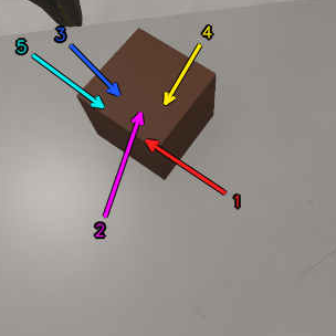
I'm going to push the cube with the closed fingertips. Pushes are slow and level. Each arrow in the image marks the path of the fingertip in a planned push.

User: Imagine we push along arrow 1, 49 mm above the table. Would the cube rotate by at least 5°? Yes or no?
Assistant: Yes
